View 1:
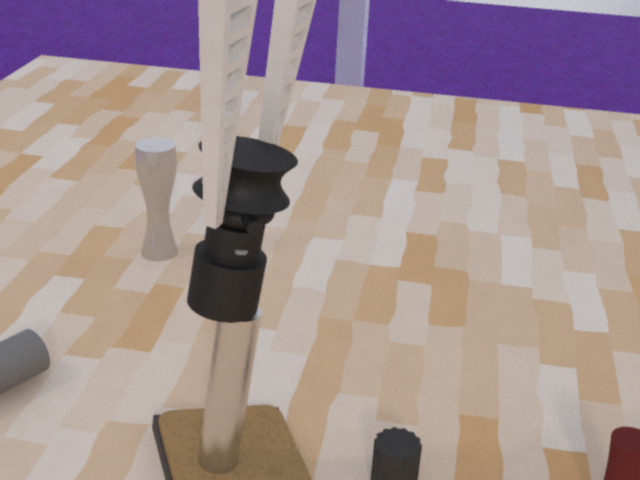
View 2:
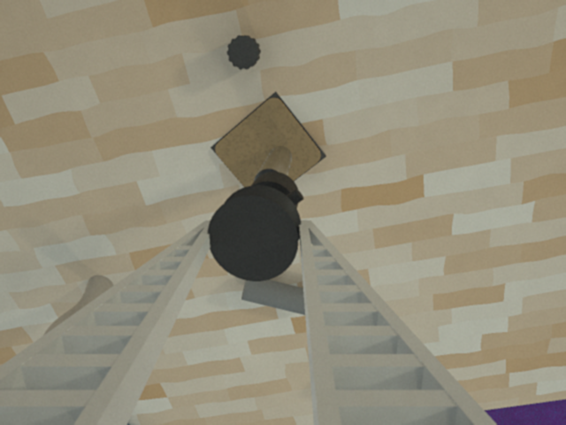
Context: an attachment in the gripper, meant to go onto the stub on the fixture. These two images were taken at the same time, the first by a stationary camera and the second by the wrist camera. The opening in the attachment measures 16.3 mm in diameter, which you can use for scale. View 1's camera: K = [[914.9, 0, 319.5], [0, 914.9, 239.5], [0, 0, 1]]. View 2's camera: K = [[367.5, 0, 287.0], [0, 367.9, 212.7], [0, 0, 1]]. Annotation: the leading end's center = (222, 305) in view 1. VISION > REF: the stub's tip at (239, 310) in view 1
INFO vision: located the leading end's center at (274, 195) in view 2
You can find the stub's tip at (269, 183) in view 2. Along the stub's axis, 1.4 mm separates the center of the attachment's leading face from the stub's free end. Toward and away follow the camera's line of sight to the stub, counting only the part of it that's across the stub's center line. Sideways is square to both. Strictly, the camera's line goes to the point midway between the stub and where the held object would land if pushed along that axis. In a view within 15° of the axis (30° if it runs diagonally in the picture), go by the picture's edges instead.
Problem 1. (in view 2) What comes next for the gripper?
Tilt the attachment's back end 2.4° to the right, pivoting on its leading end. Shift the attachment 4.6 mm to the left and 4.3 mm nearer to the camera. Then guide it straight on.

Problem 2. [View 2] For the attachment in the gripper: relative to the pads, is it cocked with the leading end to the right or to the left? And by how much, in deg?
Right, 6.1°
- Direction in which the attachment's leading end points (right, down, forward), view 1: [-0.19, 0.90, 0.39]
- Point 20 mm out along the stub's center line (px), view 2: (263, 195)
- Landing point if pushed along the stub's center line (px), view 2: (274, 195)
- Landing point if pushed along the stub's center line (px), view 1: (221, 308)

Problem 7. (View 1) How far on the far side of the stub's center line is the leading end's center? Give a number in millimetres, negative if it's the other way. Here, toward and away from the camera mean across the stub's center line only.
-0.5

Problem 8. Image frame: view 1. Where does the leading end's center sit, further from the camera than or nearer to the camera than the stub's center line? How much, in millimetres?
Nearer, 0.5 mm
